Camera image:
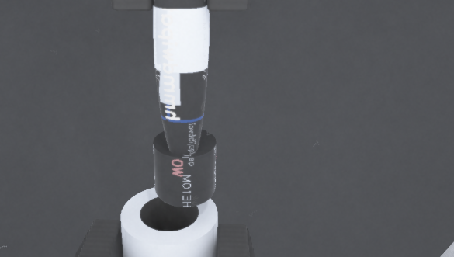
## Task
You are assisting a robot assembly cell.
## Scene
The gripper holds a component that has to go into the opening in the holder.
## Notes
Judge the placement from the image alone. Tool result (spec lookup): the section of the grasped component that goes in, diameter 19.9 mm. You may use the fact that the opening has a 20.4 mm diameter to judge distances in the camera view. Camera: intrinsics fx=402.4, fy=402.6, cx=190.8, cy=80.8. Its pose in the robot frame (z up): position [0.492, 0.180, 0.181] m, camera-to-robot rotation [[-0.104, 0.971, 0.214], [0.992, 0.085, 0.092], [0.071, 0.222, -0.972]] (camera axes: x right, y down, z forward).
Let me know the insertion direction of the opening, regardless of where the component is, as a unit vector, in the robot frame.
[0.99, 0.11, -0.09]
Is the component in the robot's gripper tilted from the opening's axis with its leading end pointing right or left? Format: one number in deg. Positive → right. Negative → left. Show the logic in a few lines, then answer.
Leading end at x=185, y=189
50 mm back along its center line: x=183, y=41
If it were straight, that would be at x=184, y=40
The difference has a component of 1.0 px left
At about 3.45 px/mm, that's 1.0 / 3.45 = 0.3 mm
Its rear end leans asin(0.3 / 50) = 0° that way
So: 0
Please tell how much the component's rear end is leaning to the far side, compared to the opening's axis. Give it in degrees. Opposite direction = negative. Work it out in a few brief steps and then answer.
If it were straight, the component would be seen about 57° from end-on
It's seen about 55° from end-on
Its rear end leans 57 - 55 = 2° to the near side, so its leading end points to the far side
So: -2
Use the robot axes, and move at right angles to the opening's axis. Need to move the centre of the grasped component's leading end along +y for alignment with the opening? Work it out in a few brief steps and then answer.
Move right ≈ -5.5 mm, along [-0.11, 0.99, 0.03]
Move to the far side ≈ 3.0 mm, along [-0.09, 0.02, -1.00]
y: -5.5 × 0.99 + 3.0 × 0.02 = -5.4 mm
So: no
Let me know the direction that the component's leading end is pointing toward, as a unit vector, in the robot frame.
[0.99, 0.12, -0.13]
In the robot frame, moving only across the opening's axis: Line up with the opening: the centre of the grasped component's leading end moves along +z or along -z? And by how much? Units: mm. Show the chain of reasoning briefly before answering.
Move right ≈ -5.5 mm, along [-0.11, 0.99, 0.03]
Move to the far side ≈ 3.0 mm, along [-0.09, 0.02, -1.00]
z: -5.5 × 0.03 + 3.0 × -1.0 = -3.2 mm
So: -z, 3.2 mm
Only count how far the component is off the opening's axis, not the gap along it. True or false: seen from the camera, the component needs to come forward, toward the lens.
False
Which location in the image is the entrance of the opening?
x=169, y=212
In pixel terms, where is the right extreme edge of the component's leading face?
x=213, y=188
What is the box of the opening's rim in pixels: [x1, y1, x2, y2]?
[139, 195, 198, 231]
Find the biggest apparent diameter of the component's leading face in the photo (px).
57 px
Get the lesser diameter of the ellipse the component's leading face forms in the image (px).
34 px
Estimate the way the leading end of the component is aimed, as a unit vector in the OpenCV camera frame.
[0.01, 0.94, 0.34]
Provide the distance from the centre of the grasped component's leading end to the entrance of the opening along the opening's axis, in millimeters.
10.9 mm
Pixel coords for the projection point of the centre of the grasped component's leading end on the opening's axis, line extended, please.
x=168, y=184
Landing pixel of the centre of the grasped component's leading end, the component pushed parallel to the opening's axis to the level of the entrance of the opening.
x=185, y=217
